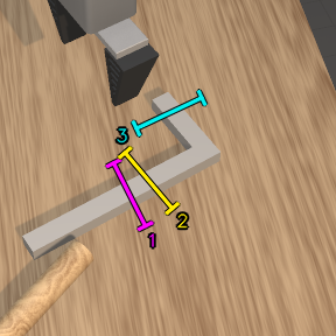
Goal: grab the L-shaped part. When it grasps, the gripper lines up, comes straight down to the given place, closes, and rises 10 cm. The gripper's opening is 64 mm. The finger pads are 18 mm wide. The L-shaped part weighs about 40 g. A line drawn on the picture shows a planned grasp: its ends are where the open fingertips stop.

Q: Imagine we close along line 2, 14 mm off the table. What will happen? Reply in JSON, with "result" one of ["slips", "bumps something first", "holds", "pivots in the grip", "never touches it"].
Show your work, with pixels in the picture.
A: Open fingertips: [125, 152] and [172, 208]
Way in: clear.
Between the pads: nothing. They close 2 mm short of it.
Answer: {"result": "never touches it"}
